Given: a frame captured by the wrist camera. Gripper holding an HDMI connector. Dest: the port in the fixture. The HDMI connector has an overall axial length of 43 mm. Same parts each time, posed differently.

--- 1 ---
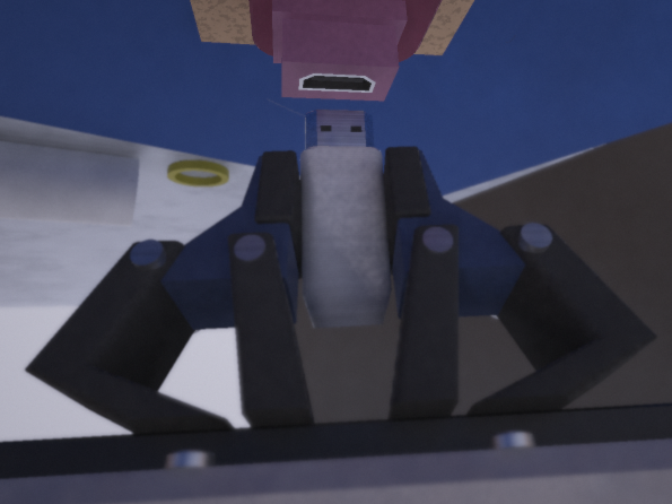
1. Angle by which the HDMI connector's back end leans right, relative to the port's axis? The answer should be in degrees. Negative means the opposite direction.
0.3

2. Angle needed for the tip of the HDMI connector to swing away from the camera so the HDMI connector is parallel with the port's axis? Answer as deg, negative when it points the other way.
0.3

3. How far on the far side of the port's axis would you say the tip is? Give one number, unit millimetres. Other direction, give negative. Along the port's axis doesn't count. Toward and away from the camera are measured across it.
0.0
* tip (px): (339, 114)
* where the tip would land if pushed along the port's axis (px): (337, 83)
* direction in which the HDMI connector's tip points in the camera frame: [-0.05, -0.96, 0.29]

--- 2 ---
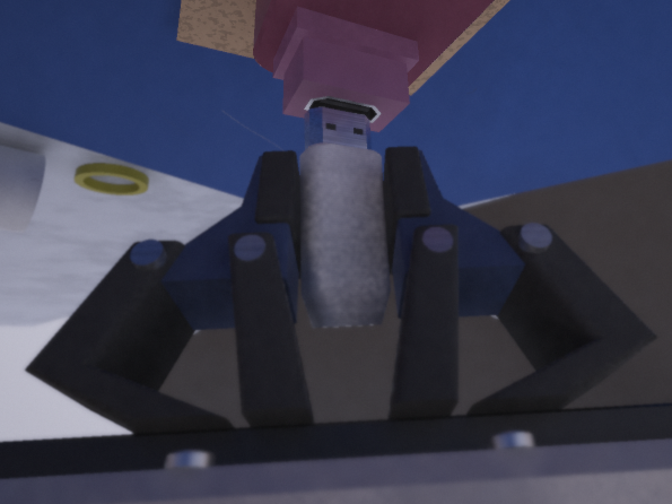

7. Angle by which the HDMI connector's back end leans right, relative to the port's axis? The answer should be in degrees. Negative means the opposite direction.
1.0

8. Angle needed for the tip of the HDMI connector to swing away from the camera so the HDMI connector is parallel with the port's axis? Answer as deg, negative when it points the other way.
2.6

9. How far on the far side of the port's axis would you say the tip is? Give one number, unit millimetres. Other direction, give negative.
-1.1
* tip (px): (339, 114)
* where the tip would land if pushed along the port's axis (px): (339, 106)
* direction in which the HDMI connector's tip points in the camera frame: [-0.05, -0.95, 0.30]

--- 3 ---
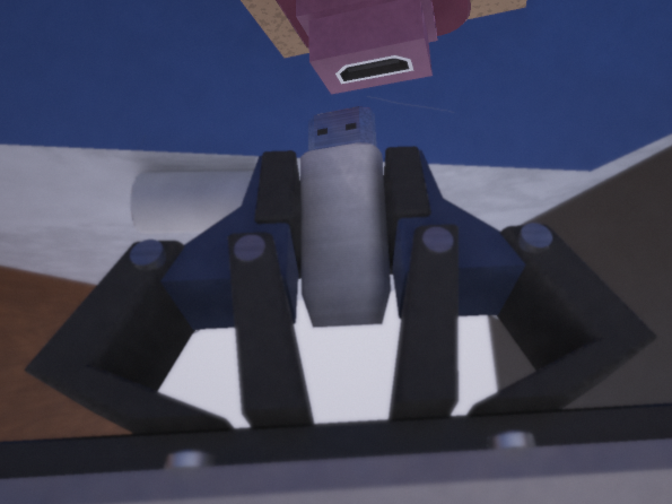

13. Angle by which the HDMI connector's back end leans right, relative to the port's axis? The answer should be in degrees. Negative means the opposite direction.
-0.1

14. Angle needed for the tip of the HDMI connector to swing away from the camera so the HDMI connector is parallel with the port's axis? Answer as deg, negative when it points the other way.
-0.1

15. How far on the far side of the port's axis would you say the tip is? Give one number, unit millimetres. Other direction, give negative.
1.5
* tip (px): (339, 114)
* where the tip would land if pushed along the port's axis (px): (338, 74)
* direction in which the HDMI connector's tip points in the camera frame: [-0.05, -0.95, 0.30]

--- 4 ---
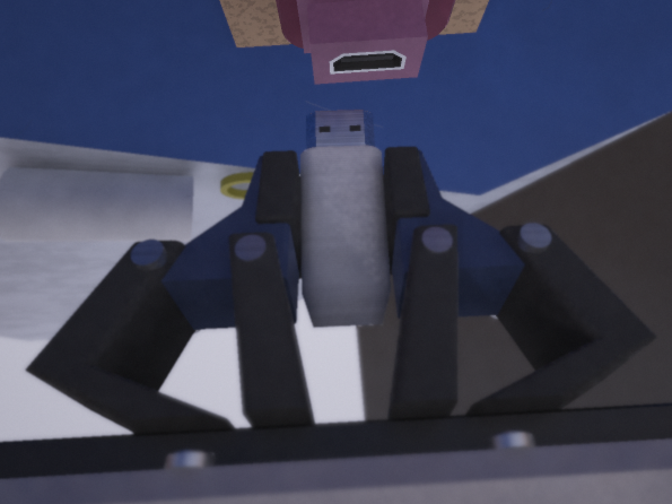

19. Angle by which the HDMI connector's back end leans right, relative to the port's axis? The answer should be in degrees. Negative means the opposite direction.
-2.9

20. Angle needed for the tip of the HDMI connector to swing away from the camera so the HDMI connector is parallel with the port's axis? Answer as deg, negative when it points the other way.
1.9

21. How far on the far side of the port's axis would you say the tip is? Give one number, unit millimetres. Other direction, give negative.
2.2
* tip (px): (339, 114)
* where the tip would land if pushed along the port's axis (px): (335, 71)
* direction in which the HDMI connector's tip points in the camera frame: [-0.05, -0.95, 0.30]

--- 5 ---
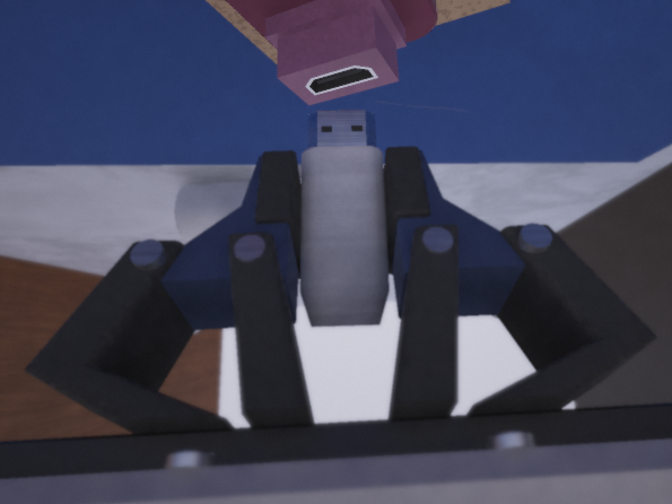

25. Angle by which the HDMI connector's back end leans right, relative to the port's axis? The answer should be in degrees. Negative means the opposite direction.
-0.8

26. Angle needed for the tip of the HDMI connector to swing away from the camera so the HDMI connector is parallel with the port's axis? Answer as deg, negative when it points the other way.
0.4

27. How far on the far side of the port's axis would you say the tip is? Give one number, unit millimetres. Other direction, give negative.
-3.2
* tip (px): (341, 114)
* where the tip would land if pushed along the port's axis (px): (340, 71)
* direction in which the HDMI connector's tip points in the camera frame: [-0.03, -0.95, 0.30]

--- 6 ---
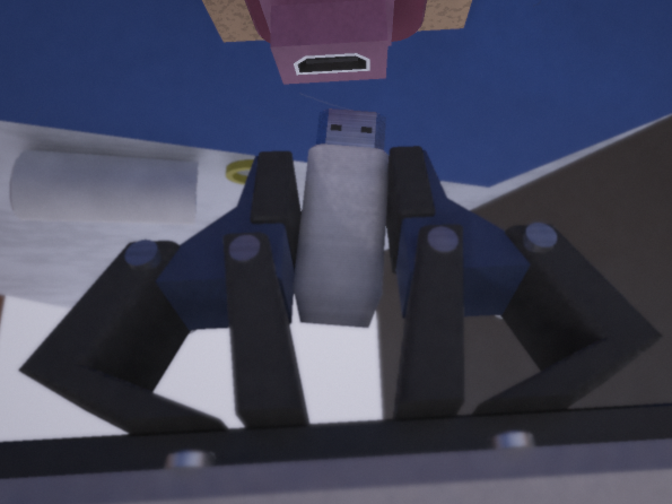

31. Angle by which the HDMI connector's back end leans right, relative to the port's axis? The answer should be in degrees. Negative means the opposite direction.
-7.0

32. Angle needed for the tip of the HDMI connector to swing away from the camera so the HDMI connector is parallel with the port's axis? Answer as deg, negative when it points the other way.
0.0

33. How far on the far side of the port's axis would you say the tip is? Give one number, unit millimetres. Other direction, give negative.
1.5
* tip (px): (352, 114)
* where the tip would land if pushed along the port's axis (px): (350, 67)
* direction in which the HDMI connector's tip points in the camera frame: [0.07, -0.95, 0.30]

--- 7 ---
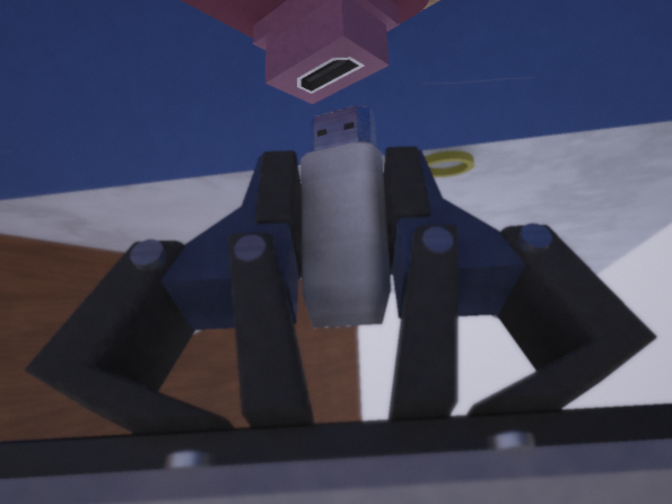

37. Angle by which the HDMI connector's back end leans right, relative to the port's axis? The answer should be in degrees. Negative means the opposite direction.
0.1

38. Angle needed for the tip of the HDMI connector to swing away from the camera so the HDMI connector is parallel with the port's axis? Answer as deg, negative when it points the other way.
-0.5

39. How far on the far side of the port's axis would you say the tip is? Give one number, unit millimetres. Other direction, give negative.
0.5
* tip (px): (339, 114)
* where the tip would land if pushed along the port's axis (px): (338, 75)
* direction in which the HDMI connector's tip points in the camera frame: [-0.05, -0.95, 0.30]

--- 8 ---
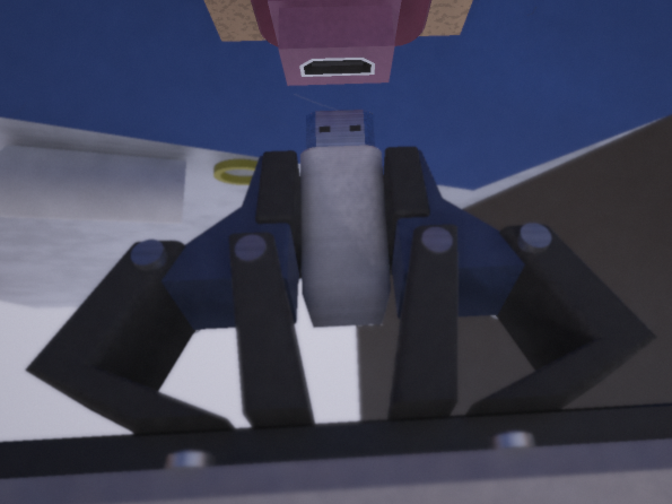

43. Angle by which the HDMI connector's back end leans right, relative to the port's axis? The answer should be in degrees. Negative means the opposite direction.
0.0

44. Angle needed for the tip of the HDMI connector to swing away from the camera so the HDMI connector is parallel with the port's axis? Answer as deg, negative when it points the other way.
0.0

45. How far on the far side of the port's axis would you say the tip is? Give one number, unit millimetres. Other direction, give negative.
0.0
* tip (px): (339, 114)
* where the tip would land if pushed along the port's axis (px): (337, 67)
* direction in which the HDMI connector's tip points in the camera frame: [-0.05, -0.95, 0.30]
